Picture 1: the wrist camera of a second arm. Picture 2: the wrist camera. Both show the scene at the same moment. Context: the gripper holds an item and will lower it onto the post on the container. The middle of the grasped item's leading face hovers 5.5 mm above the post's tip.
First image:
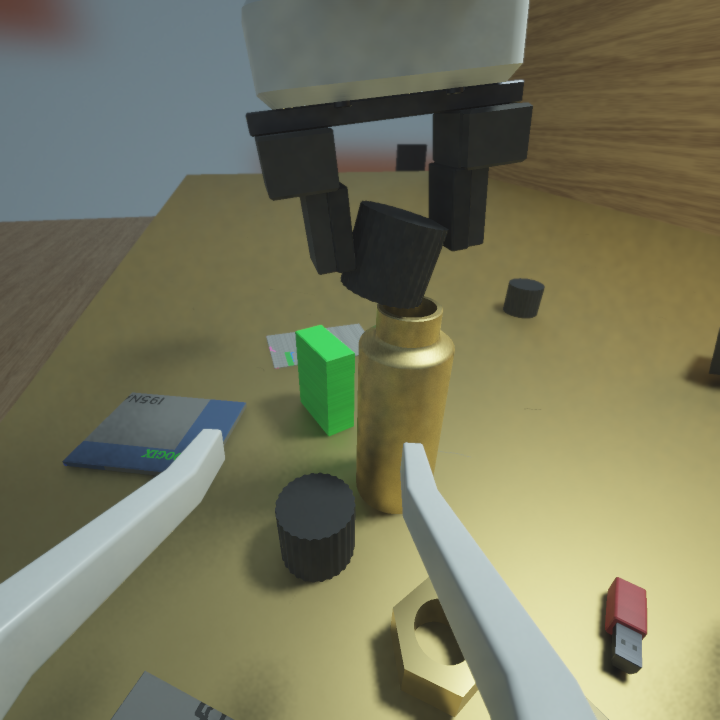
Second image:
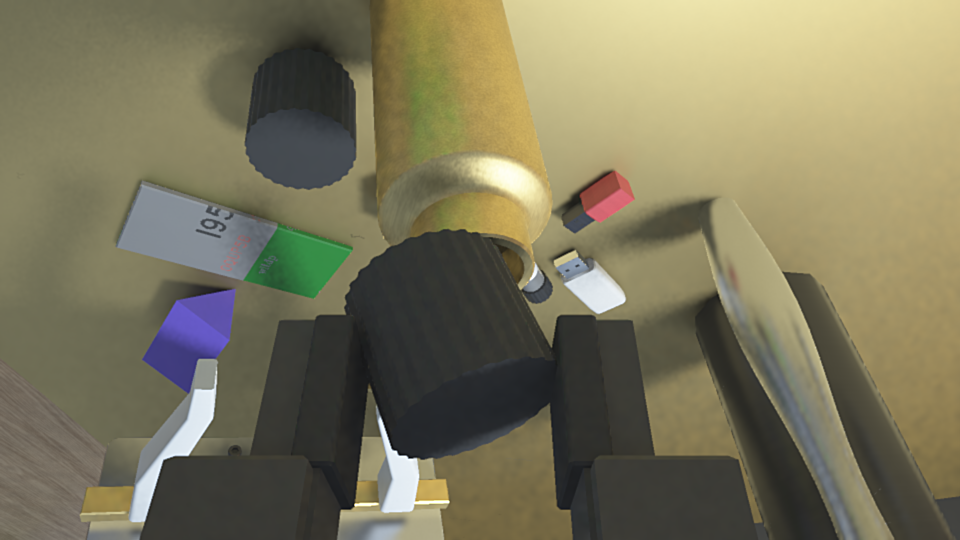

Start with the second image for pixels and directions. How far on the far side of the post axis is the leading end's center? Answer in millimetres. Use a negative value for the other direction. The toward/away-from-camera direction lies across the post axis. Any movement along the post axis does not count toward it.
-5.5

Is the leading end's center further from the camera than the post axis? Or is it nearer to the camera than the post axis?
nearer

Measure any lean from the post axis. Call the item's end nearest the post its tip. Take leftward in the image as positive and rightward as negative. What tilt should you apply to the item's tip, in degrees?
-15.0°

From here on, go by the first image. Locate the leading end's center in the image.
(380, 290)

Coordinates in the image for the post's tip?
(409, 305)

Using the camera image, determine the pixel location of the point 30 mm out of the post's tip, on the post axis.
(417, 228)

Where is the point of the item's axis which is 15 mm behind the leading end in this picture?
(392, 253)

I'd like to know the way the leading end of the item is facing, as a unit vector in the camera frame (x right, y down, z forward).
[-0.27, 0.84, 0.46]

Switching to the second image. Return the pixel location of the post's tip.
(474, 275)

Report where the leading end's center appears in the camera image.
(425, 286)

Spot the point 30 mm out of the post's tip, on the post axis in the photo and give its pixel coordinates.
(493, 402)

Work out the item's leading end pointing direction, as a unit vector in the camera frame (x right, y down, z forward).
[-0.37, -0.75, 0.55]

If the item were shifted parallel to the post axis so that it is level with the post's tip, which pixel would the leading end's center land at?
(423, 265)

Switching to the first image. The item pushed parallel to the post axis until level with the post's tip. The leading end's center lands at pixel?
(380, 303)

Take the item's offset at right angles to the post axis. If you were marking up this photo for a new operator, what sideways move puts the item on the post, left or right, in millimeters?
Right, 11.8 mm
